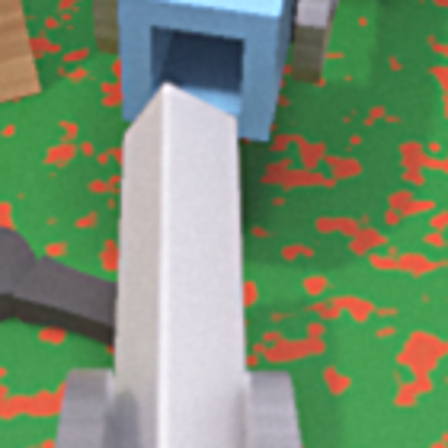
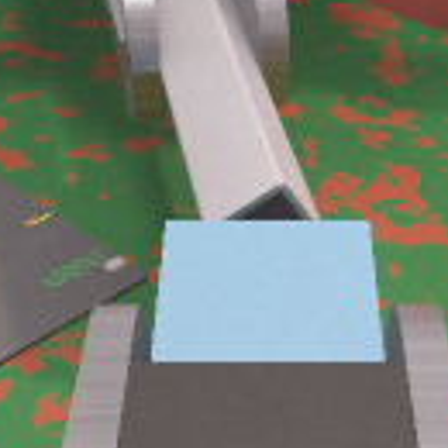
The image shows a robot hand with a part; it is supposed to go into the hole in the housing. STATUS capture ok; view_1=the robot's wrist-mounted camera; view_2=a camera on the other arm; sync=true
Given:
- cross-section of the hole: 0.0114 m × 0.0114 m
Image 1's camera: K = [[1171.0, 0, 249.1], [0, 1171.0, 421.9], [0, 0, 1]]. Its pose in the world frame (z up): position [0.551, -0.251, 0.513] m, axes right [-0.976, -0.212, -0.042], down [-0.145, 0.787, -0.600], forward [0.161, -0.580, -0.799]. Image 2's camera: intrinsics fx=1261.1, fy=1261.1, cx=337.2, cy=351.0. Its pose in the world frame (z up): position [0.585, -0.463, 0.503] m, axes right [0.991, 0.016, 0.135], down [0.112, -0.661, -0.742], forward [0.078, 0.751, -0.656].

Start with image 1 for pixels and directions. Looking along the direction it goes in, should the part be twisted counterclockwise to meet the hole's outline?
Yes.
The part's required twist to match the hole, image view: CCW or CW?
CCW
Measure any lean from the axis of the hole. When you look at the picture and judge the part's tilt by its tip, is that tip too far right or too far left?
The tip is too far left.
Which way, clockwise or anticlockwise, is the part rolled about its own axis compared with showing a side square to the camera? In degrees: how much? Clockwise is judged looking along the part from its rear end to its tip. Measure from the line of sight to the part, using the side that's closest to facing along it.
Clockwise, 32 deg
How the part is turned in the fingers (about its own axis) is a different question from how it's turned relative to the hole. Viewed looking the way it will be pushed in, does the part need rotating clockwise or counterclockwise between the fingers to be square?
counterclockwise
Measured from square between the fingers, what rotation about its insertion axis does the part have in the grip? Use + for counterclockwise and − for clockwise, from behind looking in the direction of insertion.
-32°
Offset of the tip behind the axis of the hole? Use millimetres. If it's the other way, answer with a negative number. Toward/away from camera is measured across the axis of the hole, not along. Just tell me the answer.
0.1
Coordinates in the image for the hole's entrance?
(196, 71)
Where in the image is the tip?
(180, 129)
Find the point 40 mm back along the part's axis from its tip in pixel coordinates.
(179, 411)
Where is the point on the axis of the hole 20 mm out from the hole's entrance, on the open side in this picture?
(164, 184)
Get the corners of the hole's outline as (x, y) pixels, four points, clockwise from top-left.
(150, 25), (244, 38), (240, 114), (151, 101)
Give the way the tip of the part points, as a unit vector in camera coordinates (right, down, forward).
[-0.03, -0.83, 0.55]
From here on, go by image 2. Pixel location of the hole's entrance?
(268, 300)
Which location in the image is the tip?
(268, 238)
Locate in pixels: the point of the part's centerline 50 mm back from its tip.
(197, 32)
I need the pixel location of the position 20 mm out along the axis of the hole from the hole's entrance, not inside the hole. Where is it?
(267, 189)
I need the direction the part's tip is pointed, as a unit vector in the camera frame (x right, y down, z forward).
[0.23, 0.62, -0.75]
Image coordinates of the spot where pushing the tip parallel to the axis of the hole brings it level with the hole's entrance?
(268, 300)
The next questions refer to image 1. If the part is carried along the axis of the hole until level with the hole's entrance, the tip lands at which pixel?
(196, 71)
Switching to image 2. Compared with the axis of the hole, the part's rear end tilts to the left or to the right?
Left
